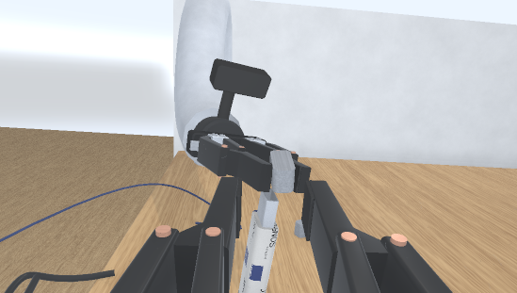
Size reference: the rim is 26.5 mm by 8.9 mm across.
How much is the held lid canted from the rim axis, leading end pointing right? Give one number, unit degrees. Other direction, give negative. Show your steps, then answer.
Leading end at [280, 181]
10 mm back along its center line: [281, 169]
If it were straight, that would be at [283, 168]
The difference has a component of 1.7 px left
At about 1.37 px/mm, that's 1.7 / 1.37 = 1.2 mm
Its rear end leans asin(1.2 / 10) = 7° that way, so its leading end points right
Answer: 7
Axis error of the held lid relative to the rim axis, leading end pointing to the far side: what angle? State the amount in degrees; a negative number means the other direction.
13
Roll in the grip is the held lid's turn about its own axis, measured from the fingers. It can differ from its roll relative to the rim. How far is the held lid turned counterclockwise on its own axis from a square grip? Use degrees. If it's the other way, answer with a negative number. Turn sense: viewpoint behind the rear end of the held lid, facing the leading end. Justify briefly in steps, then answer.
Across its leading end, its midline runs from [270, 181] to [291, 181]
Square in the fingers, that would run from [271, 183] to [290, 179]
So it's rolled about 18° clockwise
Answer: -18
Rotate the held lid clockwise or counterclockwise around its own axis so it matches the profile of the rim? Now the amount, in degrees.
Counterclockwise, 4°
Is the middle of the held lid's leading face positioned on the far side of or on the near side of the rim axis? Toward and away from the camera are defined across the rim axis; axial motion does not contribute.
Far side
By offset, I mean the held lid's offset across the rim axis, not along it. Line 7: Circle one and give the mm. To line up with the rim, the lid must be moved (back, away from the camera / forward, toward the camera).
Forward, toward the camera, 6.6 mm
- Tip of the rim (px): [269, 194]
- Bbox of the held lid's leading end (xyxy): [269, 171, 294, 193]
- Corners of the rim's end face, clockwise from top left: [261, 187], [272, 188], [279, 201], [266, 200]
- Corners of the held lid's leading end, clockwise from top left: [269, 171], [288, 171], [294, 193], [272, 193]
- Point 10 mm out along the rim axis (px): [272, 181]
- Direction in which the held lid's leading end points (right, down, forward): [0.00, 0.87, 0.49]
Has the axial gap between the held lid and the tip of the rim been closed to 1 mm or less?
No
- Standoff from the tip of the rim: 9.2 mm
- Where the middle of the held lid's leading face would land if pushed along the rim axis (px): [278, 193]
